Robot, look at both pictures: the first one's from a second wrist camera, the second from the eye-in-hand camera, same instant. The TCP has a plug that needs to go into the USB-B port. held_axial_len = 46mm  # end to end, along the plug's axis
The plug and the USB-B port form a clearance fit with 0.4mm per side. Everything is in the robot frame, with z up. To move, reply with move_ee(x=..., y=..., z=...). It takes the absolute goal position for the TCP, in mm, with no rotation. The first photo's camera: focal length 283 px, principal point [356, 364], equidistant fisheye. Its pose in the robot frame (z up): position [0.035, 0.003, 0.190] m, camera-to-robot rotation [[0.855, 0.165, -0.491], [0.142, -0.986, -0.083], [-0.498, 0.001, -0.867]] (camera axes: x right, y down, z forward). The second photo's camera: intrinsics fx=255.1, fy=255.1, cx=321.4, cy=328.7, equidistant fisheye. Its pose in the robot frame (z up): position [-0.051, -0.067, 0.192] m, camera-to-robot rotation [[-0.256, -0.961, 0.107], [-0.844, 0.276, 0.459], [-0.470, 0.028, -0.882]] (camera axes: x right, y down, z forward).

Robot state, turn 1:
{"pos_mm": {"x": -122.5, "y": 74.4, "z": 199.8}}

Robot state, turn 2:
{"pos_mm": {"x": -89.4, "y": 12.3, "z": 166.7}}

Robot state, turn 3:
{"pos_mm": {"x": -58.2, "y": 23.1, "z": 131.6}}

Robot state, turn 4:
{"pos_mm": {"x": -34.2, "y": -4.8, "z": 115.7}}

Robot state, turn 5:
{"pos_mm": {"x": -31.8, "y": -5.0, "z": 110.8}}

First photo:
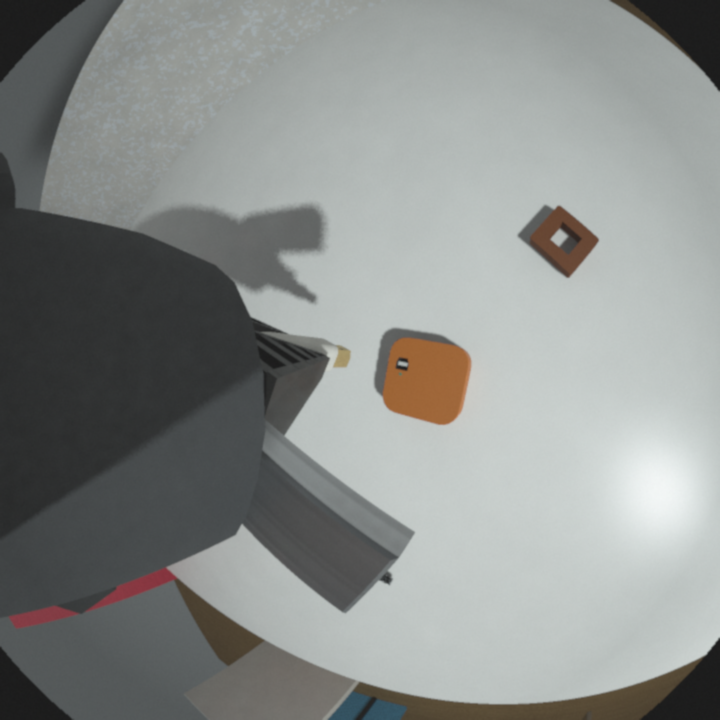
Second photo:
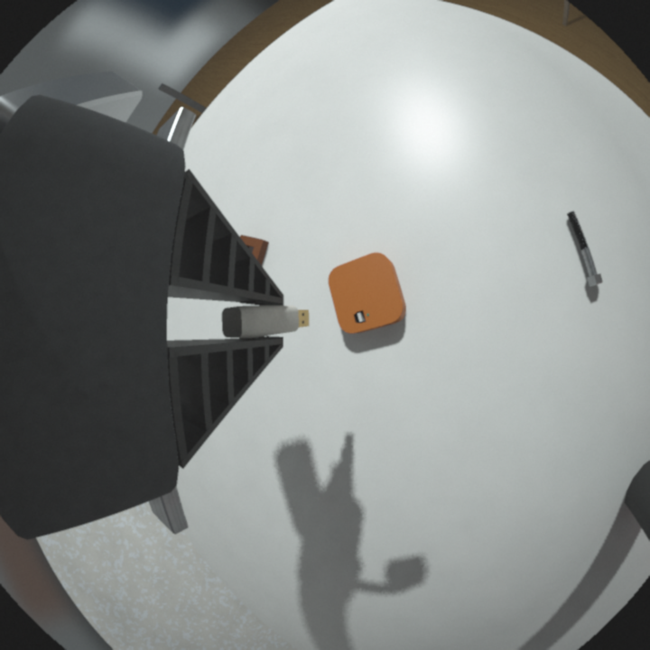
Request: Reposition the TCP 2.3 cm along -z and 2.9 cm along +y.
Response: move_ee(x=-31.8, y=24.0, z=87.8)
